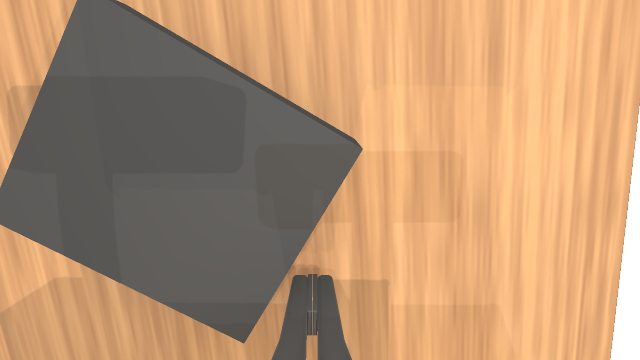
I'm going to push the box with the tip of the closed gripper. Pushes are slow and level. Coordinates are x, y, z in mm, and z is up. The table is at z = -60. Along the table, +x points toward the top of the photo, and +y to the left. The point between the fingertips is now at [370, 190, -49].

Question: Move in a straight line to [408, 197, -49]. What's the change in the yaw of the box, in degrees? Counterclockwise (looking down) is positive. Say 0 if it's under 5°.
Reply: 18

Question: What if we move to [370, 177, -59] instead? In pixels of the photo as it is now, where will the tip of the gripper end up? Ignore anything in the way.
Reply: [345, 272]

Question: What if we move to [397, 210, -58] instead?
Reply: [258, 209]
